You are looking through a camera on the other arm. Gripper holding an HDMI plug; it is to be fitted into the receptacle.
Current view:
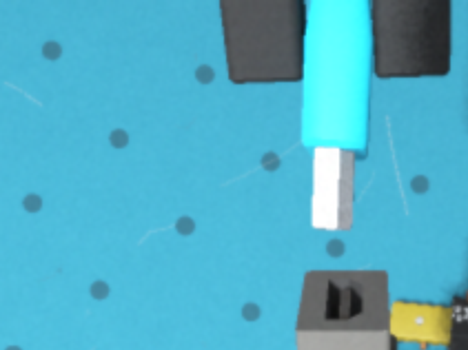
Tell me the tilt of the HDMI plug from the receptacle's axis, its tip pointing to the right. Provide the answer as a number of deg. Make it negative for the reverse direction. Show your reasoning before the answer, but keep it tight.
Tip at (333,229)
20 mm back along its center line: (340,53)
If it were straight, that would be at (326,50)
The difference has a component of 14.3 px to the right
At about 8.51 px/mm, that's 14.3 / 8.51 = 1.7 mm
Its back end leans asin(1.7 / 20) = 5° that way, so its tip points to the left
=> -5

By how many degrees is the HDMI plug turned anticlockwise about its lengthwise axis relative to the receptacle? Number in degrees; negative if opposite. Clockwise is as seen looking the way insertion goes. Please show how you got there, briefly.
Across its tip, its midline runs from (316,228) to (351,230)
Matched to the receptacle, that would run from (316,228) to (351,230)
So it's rolled about 0°
=> 0

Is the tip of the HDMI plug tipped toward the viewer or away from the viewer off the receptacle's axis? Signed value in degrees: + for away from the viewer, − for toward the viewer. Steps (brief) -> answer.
If it were straight, the HDMI plug would be seen about 73° from end-on
It's seen about 90° from end-on
Its back end leans 90 - 73 = 17° away from the viewer, so its tip points toward the viewer
=> -17

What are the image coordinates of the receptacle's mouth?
(344,298)

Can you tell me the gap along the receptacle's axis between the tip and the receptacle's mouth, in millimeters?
8.5

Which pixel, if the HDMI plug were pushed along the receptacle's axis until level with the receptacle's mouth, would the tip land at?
(336,293)

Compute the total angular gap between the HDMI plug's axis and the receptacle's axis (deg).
18
